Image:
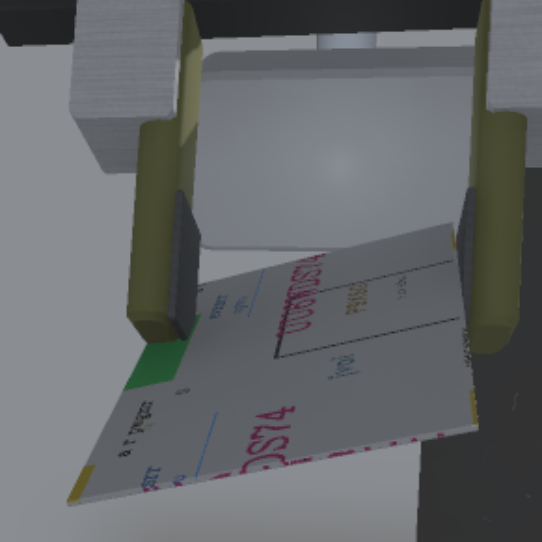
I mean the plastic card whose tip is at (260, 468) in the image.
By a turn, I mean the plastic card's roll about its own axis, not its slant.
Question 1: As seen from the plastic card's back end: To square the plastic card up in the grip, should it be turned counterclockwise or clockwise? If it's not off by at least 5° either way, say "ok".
Counterclockwise
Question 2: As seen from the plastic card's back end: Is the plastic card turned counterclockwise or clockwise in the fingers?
Clockwise
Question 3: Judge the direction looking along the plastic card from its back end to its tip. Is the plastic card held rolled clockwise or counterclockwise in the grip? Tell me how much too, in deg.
Clockwise, 14°
